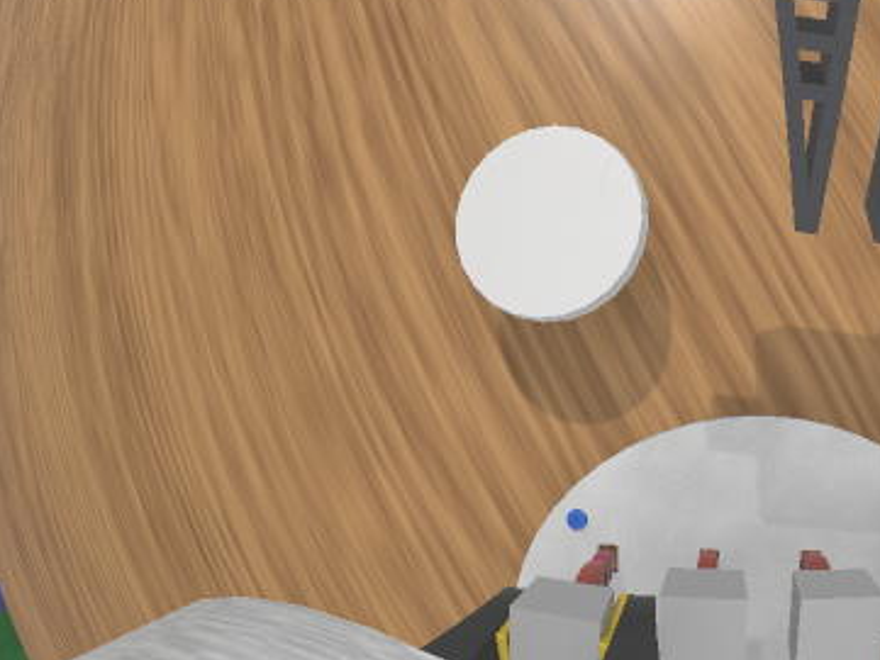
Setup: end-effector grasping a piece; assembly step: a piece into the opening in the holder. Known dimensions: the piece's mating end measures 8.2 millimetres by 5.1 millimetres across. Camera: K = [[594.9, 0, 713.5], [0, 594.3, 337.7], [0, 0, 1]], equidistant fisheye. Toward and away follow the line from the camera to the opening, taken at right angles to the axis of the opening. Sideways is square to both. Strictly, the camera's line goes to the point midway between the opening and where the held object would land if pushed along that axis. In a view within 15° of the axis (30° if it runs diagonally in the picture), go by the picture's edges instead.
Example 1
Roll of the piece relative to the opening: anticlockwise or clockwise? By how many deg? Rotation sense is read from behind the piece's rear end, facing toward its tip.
4° clockwise
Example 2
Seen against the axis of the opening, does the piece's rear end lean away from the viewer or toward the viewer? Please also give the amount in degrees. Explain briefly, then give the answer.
Tip at (605, 562)
50 mm back along its center line: (565, 637)
If it were straight, that would be at (564, 635)
The difference has a component of 0.3 px away from the viewer
At about 3.59 px/mm, that's 0.3 / 3.59 = 0.1 mm
Its rear end leans asin(0.1 / 50) = 0° that way
Final answer: 0°
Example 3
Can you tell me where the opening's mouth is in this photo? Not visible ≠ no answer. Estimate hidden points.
(608, 558)
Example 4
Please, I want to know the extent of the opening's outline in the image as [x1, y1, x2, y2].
[598, 543, 618, 571]
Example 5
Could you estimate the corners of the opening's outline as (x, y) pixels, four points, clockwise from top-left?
(598, 543), (617, 545), (618, 571), (599, 570)
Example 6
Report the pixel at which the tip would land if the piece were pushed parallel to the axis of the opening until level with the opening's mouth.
(608, 558)
